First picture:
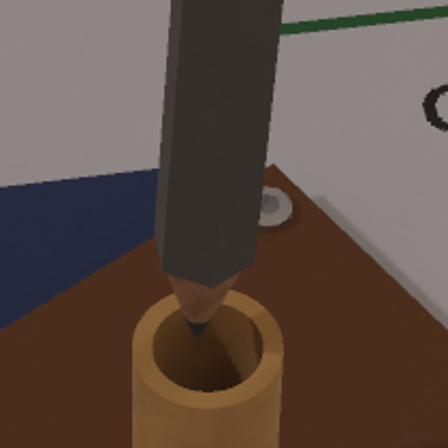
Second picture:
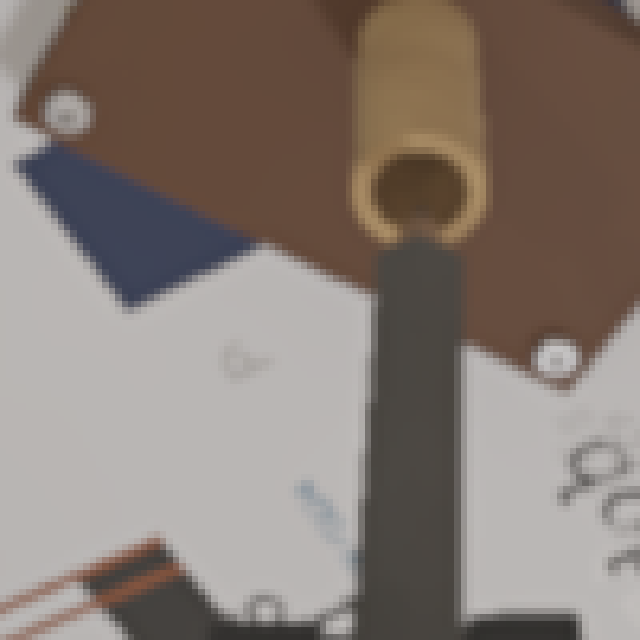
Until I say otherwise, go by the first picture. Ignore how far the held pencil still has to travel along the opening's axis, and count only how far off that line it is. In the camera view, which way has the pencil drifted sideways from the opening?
To the left
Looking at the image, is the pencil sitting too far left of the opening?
Yes
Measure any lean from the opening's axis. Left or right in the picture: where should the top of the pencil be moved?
Left
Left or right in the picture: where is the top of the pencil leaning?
Right
